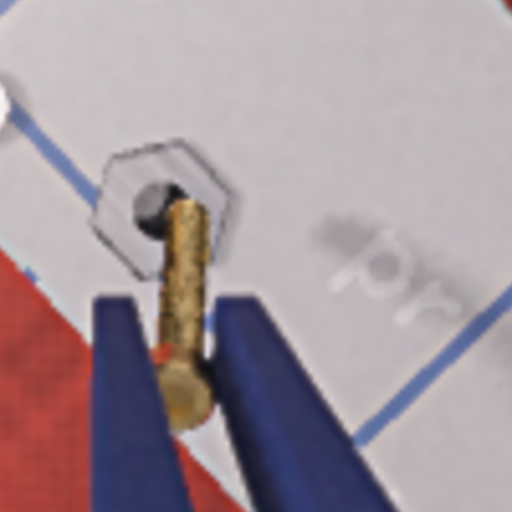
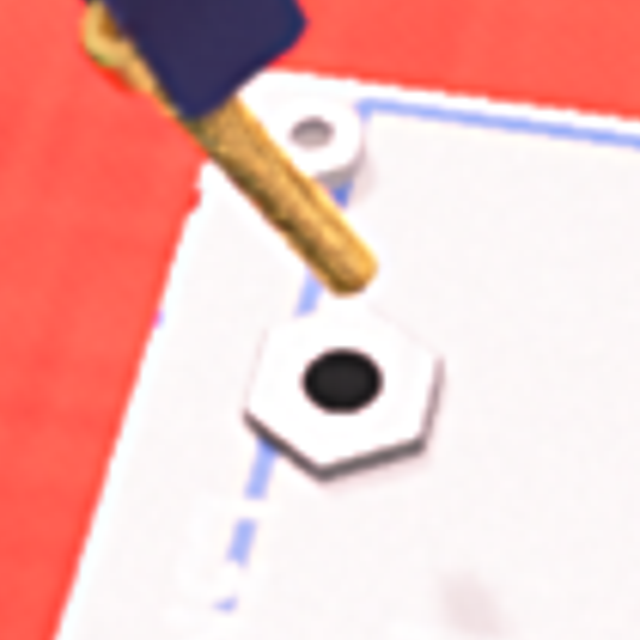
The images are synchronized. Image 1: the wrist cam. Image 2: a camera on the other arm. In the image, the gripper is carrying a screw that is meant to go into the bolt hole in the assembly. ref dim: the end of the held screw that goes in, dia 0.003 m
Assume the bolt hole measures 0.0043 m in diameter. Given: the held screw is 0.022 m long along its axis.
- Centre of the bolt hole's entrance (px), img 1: (162, 211)
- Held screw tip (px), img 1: (188, 218)
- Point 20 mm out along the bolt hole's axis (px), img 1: (207, 250)
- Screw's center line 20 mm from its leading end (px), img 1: (176, 384)
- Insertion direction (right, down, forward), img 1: [0.00, 0.05, 1.00]
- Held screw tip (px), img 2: (352, 273)
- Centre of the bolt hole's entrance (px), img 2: (341, 381)
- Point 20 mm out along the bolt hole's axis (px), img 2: (326, 116)
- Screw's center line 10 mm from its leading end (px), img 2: (254, 161)
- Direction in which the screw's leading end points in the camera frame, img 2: [0.48, 0.48, 0.74]
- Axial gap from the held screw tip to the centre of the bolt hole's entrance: 8.9 mm
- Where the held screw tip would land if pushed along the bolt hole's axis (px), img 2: (358, 382)
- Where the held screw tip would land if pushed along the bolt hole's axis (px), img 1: (170, 203)

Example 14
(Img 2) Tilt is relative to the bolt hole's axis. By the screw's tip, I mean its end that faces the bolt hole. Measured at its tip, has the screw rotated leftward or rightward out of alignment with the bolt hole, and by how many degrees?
Rightward, 24°

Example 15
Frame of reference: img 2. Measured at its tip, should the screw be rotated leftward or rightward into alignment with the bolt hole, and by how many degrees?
Leftward, 24°

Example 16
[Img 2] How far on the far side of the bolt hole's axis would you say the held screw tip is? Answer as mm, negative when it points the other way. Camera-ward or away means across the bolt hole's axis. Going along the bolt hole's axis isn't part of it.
-0.1

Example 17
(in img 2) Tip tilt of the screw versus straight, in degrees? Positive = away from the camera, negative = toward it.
+3°

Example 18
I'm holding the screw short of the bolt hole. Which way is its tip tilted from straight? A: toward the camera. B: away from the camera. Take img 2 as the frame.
B

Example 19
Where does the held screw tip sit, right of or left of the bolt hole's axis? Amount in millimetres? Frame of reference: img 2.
Right, 0.8 mm

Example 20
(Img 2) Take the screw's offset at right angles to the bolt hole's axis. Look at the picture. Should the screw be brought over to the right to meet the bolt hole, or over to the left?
left

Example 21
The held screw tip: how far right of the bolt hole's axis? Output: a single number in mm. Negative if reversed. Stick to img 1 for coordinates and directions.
0.5
